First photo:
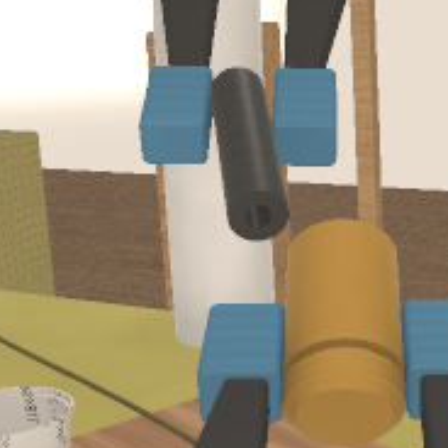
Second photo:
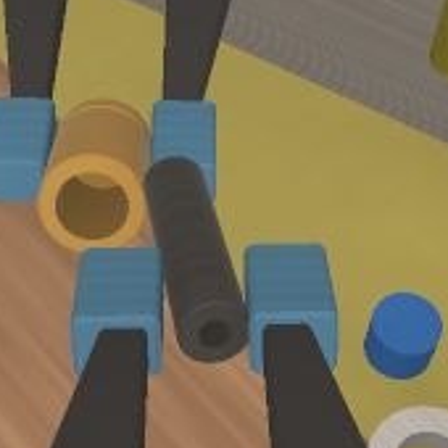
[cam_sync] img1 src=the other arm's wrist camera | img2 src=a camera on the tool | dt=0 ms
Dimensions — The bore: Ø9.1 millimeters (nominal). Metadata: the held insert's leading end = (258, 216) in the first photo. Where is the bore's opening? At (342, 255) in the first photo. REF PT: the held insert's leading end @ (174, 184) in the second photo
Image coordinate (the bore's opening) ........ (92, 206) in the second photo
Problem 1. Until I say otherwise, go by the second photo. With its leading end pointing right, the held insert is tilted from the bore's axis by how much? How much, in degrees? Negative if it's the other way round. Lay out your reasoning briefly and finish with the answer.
Leading end at (174, 184)
30 mm back along its center line: (214, 332)
If it were straight, that would be at (169, 297)
The difference has a component of 49.6 px right
At about 10.18 px/mm, that's 49.6 / 10.18 = 4.9 mm
Its back end leans asin(4.9 / 30) = 9° that way, so its leading end points left
Final answer: -9
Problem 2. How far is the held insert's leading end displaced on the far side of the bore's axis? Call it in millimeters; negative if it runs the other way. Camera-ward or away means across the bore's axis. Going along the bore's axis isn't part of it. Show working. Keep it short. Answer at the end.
The second photo: leading end at (174, 184), bore at (92, 206)
The first photo: leading end at (258, 216), bore at (342, 255)
Let g be the gap along the axis, d the offset away from the second photo's camera, and s the offset to the right in the second photo
s ≈ 9.5 mm
In the second photo it looks -4.5 mm out along the axis: 0.39 g + 0.92 d - 0.07 s = -4.5
In the first photo it looks 5.0 mm out along the axis: 0.73 g - 0.68 d - 0.08 s = 5.0
Solving: g = 2.9 mm, d = -5.4 mm
Final answer: -5.4
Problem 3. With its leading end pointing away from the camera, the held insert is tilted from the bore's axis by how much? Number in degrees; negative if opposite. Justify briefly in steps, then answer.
Leading end at (174, 184)
30 mm back along its center line: (214, 332)
If it were straight, that would be at (169, 297)
The difference has a component of 33.1 px away from the camera
At about 9.1 px/mm, that's 33.1 / 9.1 = 3.6 mm
Its back end leans asin(3.6 / 30) = 7° that way, so its leading end points towards the camera
Final answer: -7
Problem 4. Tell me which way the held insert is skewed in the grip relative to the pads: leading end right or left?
left
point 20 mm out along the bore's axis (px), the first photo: (340, 147)
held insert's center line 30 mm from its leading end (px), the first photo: (237, 90)
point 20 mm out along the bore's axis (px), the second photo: (78, 277)
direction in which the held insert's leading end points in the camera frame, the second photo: [-0.18, -0.49, 0.85]
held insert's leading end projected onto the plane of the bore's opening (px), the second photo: (174, 175)
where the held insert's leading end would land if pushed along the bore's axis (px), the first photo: (257, 232)
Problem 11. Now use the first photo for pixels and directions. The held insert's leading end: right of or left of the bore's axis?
left
